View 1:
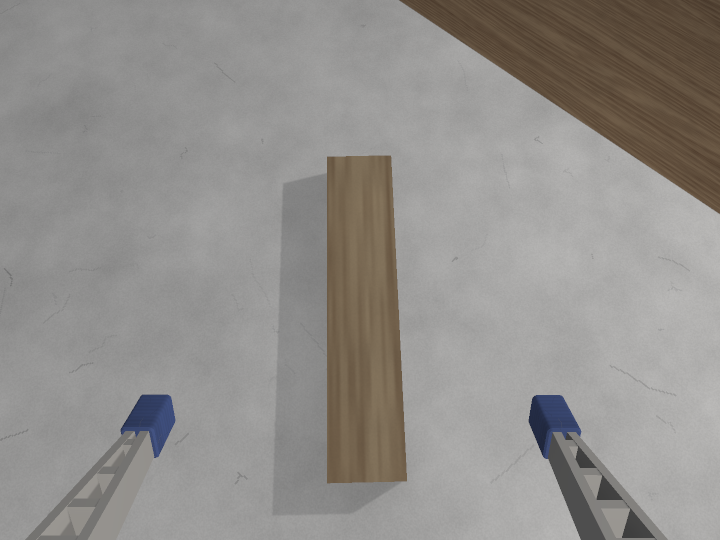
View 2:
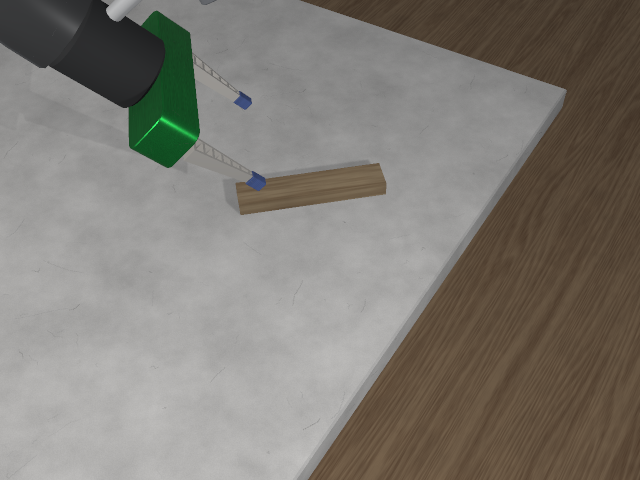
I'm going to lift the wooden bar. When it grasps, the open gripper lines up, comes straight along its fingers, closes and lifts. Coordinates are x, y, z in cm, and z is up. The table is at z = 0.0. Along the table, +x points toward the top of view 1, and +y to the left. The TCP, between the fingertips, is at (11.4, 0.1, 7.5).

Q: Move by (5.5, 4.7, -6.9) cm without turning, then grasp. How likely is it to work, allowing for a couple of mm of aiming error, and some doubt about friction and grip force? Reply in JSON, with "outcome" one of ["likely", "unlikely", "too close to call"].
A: {"outcome": "unlikely"}

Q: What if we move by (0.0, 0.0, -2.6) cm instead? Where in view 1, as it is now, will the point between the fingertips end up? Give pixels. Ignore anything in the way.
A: (353, 416)

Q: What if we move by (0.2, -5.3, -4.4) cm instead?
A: (492, 416)

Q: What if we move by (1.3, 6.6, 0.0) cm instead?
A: (142, 367)

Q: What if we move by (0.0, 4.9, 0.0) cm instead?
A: (190, 408)
